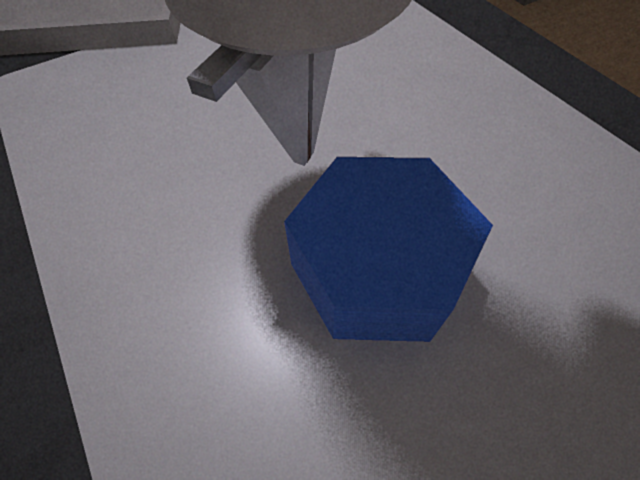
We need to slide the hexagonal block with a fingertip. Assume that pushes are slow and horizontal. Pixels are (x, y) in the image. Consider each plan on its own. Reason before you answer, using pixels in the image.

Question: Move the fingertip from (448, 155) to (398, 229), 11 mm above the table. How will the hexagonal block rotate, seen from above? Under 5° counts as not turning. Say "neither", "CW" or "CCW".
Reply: Center of mass: (382, 246)
The line of the push goes through the center of mass.
That leaves almost no lever to turn it.
Answer: neither

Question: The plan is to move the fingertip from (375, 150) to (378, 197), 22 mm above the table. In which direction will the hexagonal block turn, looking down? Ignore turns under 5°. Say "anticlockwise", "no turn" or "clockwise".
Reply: Center of mass: (382, 246)
Looking along the push, its line passes 1 mm right of the center of mass.
That leaves almost no lever to turn it.
Answer: no turn

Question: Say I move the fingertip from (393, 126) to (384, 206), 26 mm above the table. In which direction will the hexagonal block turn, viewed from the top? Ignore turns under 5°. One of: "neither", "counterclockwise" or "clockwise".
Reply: Center of mass: (382, 246)
Looking along the push, its line passes 1 mm right of the center of mass.
That leaves almost no lever to turn it.
Answer: neither
